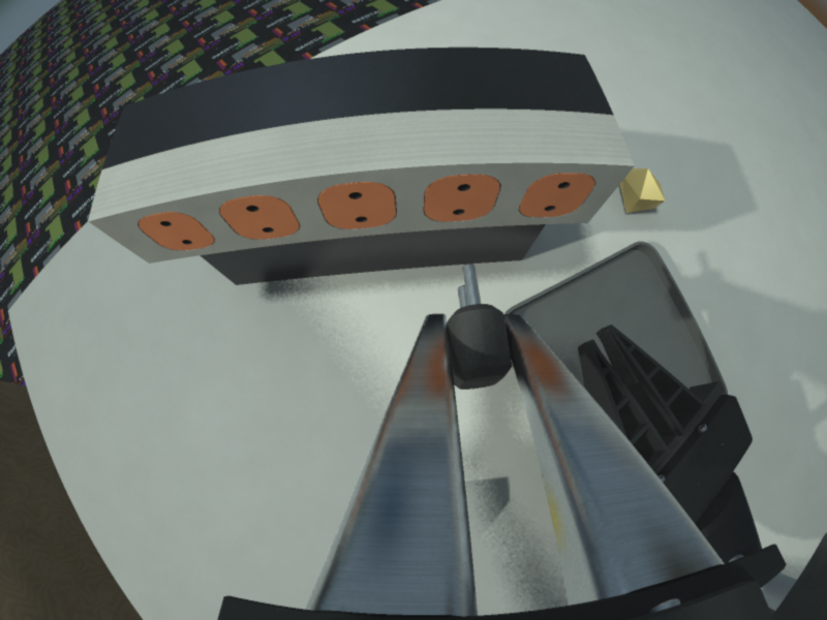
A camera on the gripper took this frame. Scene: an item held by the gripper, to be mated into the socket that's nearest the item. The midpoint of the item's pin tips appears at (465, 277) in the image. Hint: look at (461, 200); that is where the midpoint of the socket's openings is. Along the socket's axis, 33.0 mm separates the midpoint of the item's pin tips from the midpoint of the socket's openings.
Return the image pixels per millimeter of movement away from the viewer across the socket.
1.2

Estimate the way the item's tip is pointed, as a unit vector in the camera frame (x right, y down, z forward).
[-0.10, -0.94, 0.32]

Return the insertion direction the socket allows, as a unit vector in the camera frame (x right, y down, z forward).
[-0.09, -0.96, 0.26]

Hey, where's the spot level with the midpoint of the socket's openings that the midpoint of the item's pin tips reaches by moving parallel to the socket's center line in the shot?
(454, 197)

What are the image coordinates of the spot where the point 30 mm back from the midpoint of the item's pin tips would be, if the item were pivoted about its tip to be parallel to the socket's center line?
(475, 360)

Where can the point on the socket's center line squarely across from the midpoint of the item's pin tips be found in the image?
(472, 278)

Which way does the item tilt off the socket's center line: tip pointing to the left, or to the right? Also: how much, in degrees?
left, 1°

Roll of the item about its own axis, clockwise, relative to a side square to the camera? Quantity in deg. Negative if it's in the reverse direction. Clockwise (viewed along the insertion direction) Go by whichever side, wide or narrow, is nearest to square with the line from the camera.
10

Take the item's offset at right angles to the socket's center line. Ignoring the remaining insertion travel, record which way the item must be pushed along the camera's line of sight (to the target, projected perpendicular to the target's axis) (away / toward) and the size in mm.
Away, 3.1 mm

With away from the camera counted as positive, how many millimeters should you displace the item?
3.1 mm

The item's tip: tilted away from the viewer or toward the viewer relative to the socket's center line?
away

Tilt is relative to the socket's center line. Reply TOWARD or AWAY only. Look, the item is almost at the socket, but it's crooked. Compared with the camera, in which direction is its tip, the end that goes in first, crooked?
AWAY
